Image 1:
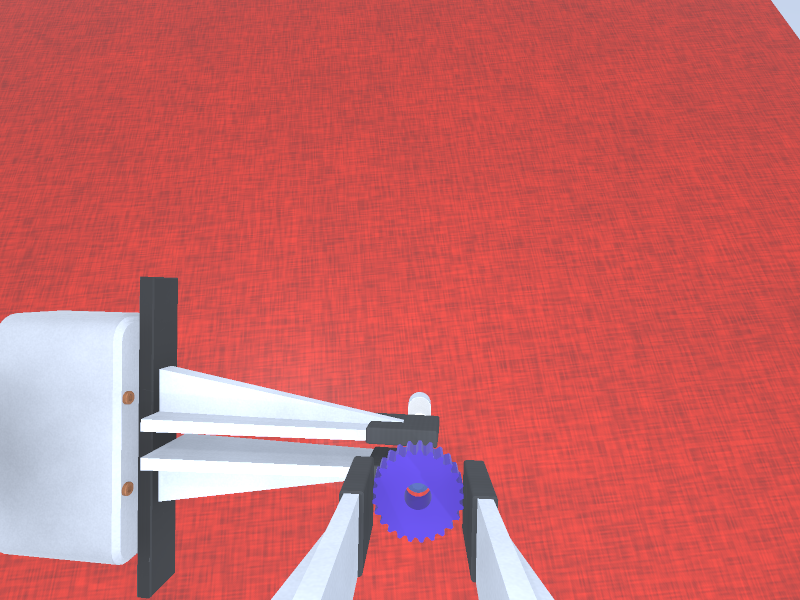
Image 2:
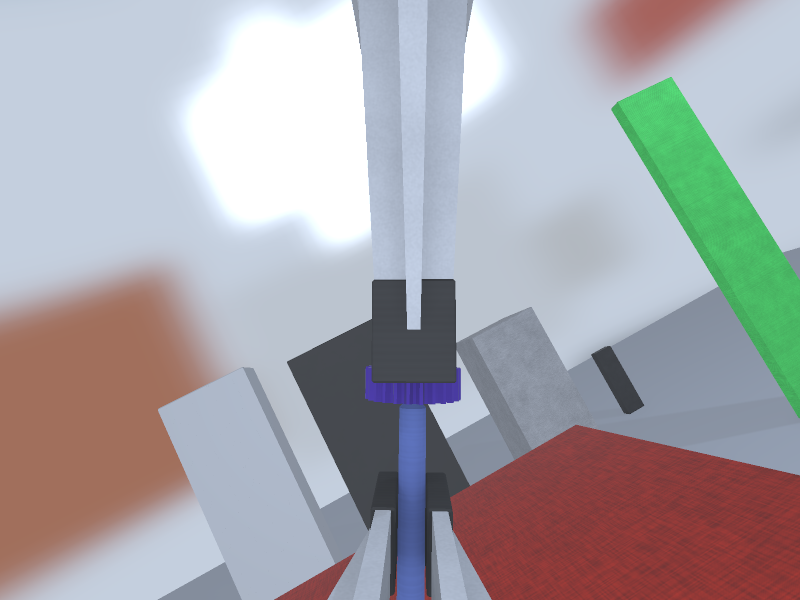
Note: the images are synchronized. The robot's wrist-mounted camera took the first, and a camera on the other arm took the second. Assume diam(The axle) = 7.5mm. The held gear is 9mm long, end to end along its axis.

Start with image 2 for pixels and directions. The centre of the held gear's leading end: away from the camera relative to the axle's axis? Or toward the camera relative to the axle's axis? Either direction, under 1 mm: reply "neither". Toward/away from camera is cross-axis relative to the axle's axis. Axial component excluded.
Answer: neither
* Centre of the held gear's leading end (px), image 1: (418, 483)
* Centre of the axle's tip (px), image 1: (418, 483)
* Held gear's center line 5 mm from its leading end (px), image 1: (417, 490)
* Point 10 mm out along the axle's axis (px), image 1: (417, 497)
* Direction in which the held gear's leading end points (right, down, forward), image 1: [0.05, -0.02, 1.00]
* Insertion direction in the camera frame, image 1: [0.05, -0.02, 1.00]
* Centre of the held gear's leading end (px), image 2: (412, 398)
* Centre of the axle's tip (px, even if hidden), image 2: (412, 400)
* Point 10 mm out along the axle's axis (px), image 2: (413, 364)
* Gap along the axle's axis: 0.7 mm
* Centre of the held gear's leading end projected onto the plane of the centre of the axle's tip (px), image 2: (412, 400)
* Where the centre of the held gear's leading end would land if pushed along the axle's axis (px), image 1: (418, 483)
